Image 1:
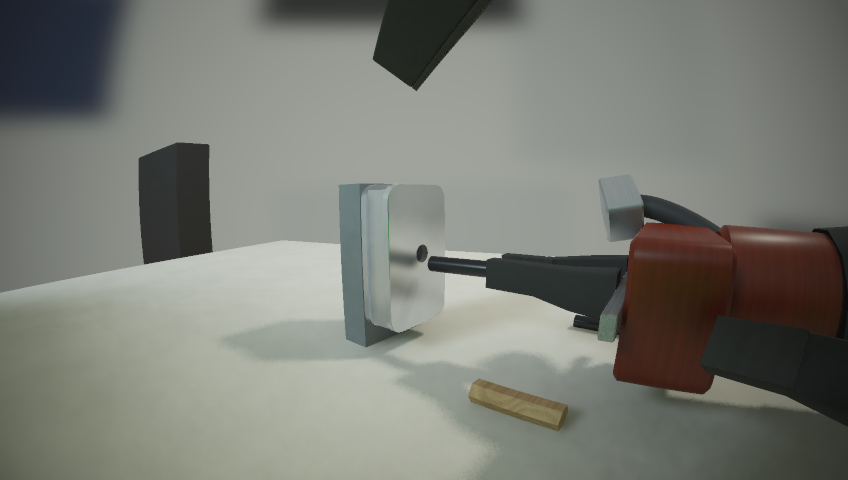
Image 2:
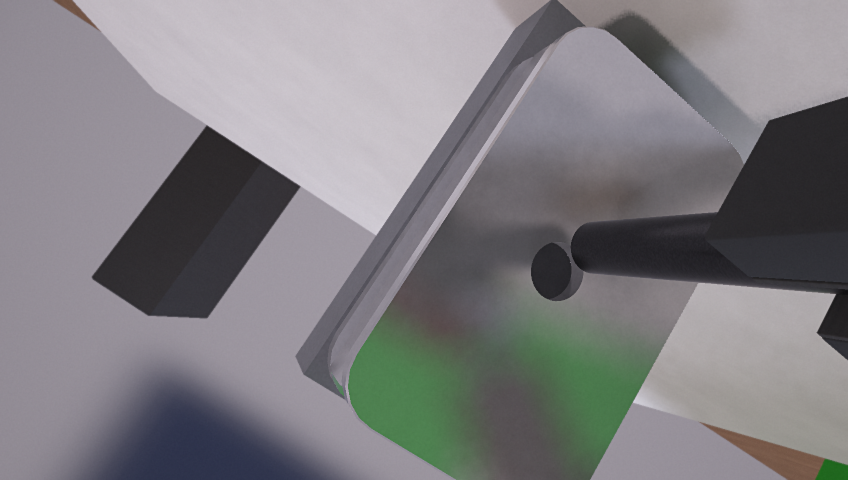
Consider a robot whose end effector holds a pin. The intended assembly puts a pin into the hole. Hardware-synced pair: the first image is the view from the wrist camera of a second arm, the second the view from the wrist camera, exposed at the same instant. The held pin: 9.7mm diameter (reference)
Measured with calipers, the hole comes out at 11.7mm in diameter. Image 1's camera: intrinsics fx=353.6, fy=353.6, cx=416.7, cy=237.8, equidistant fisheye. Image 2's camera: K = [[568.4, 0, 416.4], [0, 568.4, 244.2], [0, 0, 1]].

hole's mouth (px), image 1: (422, 253)
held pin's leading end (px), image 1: (432, 263)
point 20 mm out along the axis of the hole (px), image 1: (447, 256)
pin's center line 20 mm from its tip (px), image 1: (459, 266)
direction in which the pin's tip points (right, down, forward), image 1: [-0.79, -0.05, 0.61]
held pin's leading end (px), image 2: (594, 247)
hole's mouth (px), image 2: (557, 271)
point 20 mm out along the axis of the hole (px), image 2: (622, 277)
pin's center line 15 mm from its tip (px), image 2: (646, 247)
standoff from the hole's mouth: 8 mm
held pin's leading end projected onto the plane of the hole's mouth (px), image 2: (570, 247)
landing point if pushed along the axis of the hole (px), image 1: (422, 262)

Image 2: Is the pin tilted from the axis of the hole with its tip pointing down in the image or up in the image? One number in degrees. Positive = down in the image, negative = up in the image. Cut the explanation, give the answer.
0

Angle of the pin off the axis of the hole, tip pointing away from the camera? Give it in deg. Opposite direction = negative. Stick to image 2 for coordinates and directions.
2

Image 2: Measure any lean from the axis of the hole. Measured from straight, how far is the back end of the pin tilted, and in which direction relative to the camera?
2°, toward the camera

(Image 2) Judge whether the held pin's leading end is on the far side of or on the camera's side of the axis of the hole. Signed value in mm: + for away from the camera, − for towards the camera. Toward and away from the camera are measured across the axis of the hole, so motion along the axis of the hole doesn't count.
3

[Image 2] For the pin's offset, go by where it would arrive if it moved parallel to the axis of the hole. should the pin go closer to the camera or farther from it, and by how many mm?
closer to the camera, 3 mm

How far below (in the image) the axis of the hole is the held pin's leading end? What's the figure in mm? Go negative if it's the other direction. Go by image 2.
-5

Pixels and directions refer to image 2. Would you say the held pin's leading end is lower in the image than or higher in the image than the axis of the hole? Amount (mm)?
5 mm higher

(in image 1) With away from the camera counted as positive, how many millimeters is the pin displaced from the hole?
1 mm

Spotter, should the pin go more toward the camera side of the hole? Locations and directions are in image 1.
Yes
